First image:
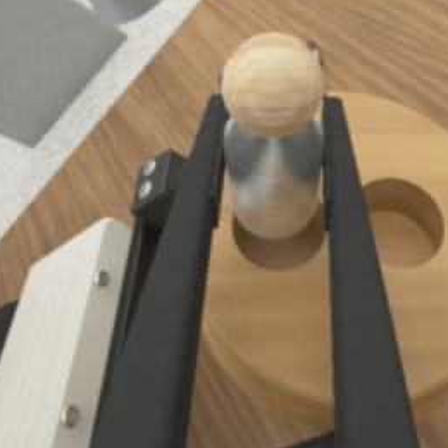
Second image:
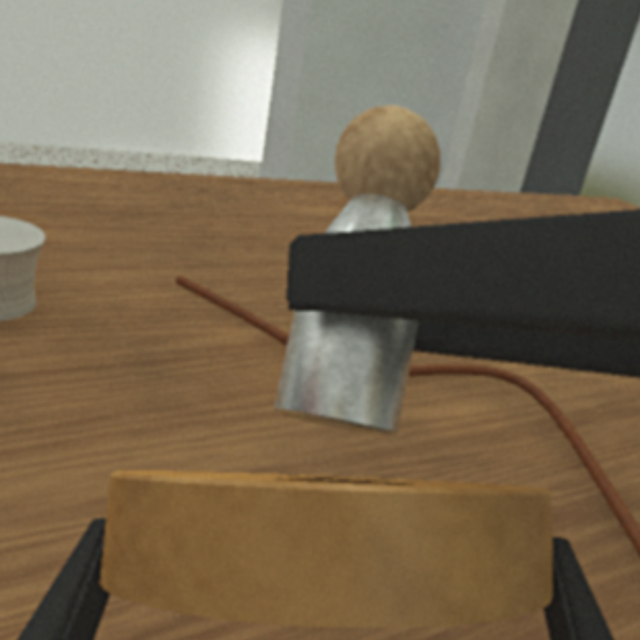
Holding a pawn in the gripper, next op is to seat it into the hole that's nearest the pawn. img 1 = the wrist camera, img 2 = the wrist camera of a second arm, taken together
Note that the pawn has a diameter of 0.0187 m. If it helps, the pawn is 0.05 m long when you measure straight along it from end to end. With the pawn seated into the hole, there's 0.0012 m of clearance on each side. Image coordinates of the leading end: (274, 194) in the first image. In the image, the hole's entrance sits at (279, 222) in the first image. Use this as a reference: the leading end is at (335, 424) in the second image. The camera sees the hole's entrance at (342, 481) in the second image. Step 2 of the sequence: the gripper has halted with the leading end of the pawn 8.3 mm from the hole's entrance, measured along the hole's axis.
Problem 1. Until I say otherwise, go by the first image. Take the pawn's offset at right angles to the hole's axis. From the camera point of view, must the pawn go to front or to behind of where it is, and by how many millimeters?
To front, 1.5 mm

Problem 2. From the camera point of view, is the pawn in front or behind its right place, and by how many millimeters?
Behind, 1.5 mm

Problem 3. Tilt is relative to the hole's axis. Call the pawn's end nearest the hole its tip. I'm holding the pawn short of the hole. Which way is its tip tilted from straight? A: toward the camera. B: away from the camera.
B
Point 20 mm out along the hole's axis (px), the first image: (279, 167)
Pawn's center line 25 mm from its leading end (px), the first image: (273, 135)
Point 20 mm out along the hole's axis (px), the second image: (348, 348)
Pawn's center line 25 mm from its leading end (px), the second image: (367, 264)
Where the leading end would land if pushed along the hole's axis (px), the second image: (332, 481)
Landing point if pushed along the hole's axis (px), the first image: (275, 216)

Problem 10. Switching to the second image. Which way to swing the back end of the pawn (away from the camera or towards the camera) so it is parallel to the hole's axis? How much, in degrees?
1° away

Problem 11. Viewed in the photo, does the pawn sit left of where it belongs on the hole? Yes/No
Yes

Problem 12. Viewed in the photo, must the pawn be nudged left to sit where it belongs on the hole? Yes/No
No
